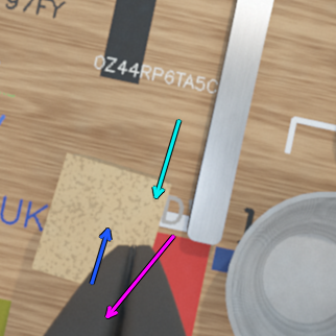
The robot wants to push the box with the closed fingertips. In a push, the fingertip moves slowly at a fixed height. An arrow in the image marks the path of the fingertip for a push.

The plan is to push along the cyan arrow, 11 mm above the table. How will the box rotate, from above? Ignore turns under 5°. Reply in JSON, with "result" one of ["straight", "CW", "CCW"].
{"result": "CW"}
